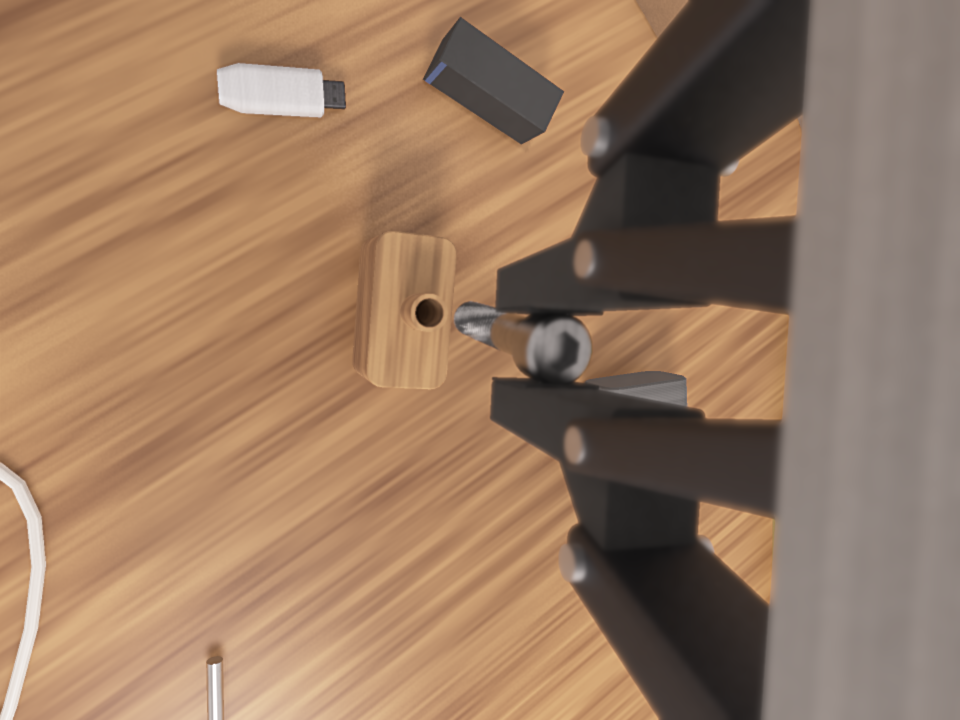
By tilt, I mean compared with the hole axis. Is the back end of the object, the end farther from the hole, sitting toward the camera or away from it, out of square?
Away from it
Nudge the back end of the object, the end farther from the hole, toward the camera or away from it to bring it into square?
Toward the camera
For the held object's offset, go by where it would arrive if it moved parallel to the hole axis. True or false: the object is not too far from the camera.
True
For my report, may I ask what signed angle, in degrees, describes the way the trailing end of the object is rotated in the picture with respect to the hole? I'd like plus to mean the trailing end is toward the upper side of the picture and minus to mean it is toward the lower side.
-5°
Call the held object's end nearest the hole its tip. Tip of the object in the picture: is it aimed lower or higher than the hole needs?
higher
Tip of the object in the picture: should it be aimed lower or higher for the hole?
lower
